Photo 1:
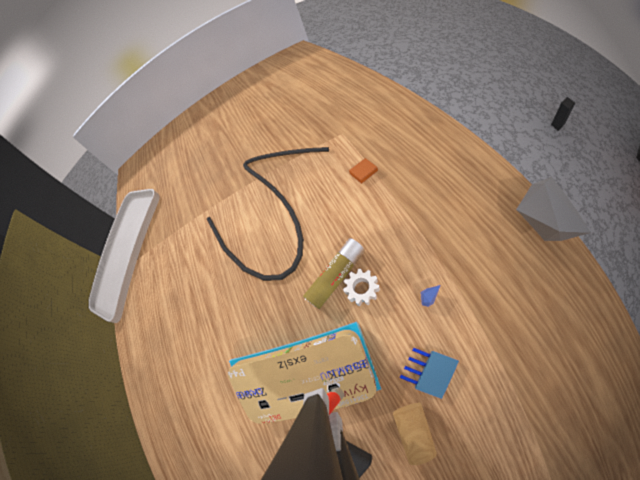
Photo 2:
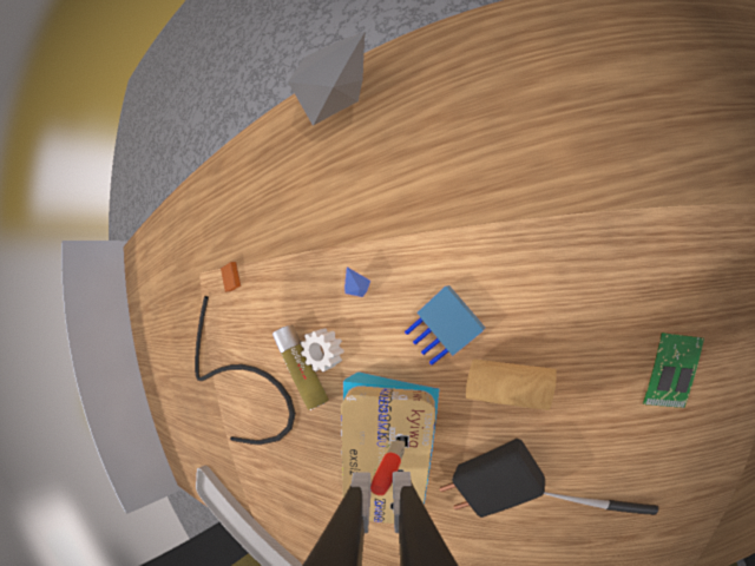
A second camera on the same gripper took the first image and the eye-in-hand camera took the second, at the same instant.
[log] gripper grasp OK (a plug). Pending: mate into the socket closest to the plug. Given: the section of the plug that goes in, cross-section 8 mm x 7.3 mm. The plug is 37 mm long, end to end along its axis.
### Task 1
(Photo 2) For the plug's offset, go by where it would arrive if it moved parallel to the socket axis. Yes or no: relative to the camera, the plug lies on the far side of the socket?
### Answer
No
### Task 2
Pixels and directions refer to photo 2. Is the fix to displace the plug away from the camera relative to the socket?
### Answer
Yes
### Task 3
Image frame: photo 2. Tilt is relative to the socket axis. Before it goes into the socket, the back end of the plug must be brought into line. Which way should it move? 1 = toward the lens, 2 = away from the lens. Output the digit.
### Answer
1
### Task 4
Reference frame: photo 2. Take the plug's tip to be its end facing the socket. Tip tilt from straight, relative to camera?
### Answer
10° toward the camera.
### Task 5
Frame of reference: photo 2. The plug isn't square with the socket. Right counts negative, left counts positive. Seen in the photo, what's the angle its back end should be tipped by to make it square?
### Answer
-11°
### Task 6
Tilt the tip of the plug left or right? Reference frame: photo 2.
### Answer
Left
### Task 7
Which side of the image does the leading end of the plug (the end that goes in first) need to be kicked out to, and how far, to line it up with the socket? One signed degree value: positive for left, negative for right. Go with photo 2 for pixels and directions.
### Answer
11°
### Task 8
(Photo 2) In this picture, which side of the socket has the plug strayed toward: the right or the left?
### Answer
It has strayed toward the left.
